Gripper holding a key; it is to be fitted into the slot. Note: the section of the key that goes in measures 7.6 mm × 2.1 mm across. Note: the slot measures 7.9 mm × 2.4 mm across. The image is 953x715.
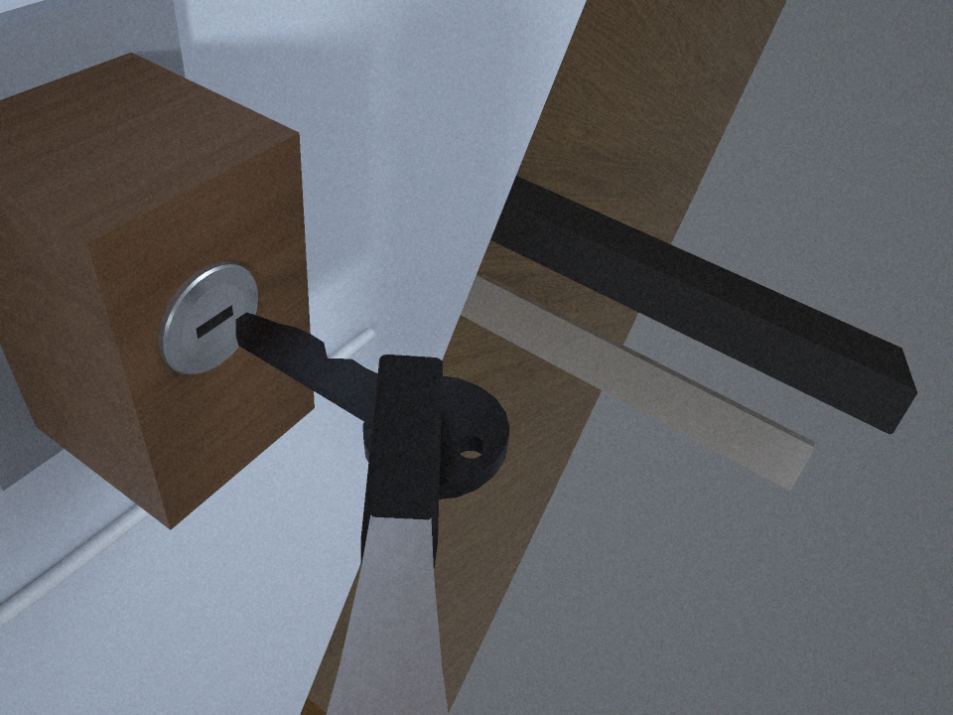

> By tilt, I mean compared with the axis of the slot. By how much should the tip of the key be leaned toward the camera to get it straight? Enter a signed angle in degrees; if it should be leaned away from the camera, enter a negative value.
5°
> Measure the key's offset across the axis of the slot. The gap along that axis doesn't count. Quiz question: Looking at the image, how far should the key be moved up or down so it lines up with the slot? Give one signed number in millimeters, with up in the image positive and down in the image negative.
-3 mm
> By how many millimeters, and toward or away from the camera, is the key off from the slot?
1 mm toward the camera.
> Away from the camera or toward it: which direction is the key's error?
Toward the camera.
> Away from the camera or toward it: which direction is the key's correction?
Away from the camera.
